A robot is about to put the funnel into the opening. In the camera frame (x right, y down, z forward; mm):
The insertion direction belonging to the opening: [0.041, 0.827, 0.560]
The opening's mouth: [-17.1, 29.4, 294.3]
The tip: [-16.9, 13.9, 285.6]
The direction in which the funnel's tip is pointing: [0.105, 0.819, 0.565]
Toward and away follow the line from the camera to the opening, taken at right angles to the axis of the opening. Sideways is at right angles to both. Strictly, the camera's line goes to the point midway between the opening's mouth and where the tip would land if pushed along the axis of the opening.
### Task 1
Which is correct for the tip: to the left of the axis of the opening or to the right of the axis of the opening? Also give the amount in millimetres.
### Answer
right, 1.1 mm
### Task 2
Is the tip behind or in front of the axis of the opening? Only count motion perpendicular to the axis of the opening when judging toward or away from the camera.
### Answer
behind
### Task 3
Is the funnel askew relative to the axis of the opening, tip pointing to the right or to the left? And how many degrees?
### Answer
right, 3.7°
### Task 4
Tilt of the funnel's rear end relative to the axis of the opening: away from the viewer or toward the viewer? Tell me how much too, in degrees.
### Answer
toward, 0.1°
